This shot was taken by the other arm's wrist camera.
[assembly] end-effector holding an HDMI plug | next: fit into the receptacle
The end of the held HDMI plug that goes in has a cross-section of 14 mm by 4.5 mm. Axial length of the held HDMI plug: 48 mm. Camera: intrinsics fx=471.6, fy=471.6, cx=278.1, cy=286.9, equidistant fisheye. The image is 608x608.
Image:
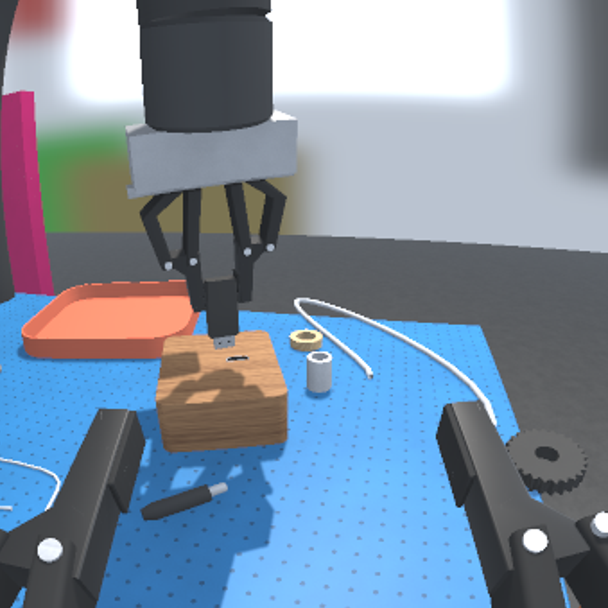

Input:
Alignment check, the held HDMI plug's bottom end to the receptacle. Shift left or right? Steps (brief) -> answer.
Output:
Tip at (224, 346), receptacle at (237, 358)
Gap along the axis ≈ 15.0 mm
Pushed straight in, it lands at (225, 366)
Its miss has a component of 12.5 px left
Scale that way ≈ 1.43 px/mm
Offset = 12.5 / 1.43 = 8.7 mm
=> right
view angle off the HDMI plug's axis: 65°
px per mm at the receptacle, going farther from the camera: 0.6
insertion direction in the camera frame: [0.02, 0.95, 0.31]
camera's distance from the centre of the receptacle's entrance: 33.6 cm
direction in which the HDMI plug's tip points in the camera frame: [0.02, 0.95, 0.31]
